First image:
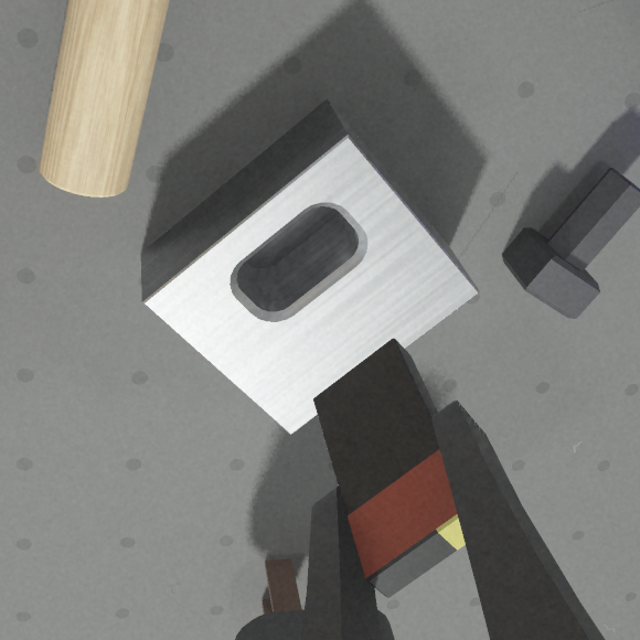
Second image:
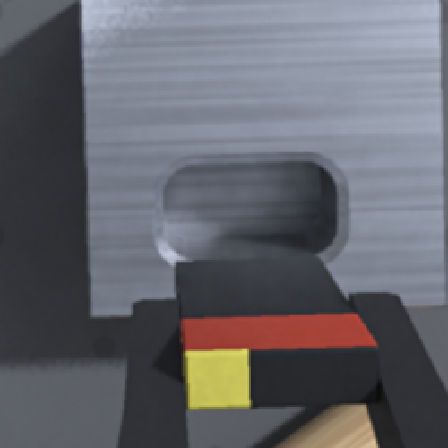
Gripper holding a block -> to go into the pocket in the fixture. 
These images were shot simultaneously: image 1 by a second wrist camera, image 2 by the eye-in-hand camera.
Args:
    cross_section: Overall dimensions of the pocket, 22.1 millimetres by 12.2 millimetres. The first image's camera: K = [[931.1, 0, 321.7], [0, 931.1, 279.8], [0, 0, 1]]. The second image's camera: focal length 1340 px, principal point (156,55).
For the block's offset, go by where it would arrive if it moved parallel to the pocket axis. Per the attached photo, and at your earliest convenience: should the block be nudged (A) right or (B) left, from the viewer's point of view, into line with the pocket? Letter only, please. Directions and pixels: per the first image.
B

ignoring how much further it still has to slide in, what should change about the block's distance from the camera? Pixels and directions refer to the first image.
make it farther

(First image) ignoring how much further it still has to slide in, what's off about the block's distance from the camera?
it's too close

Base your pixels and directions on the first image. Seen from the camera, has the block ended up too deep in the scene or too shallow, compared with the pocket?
Too shallow
